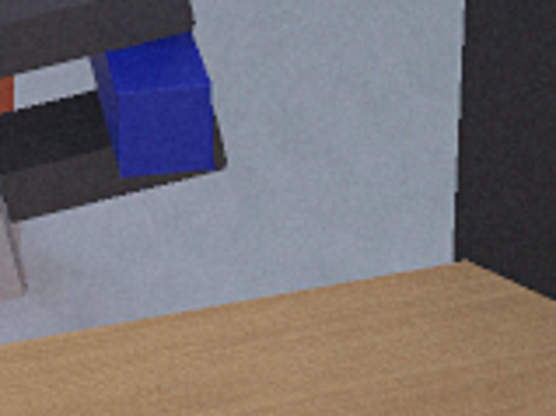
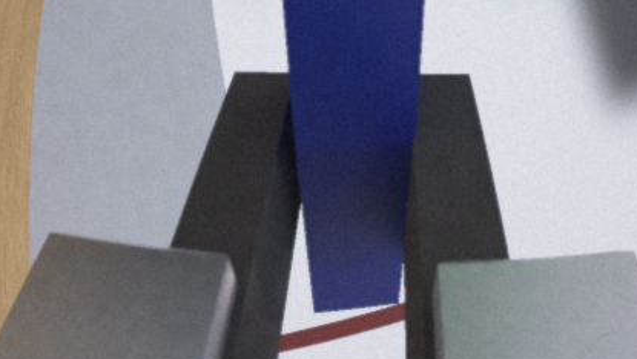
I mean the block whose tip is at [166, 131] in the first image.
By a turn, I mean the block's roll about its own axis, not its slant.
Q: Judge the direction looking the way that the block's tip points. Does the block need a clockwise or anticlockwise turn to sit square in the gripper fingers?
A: clockwise
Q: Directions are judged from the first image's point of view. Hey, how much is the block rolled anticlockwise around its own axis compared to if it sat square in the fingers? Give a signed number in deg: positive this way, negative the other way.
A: -10
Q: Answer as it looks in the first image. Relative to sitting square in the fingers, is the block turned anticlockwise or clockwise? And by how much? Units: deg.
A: clockwise, 10°
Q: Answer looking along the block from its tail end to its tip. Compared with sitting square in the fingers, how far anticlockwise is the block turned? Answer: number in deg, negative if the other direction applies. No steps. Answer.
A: 10
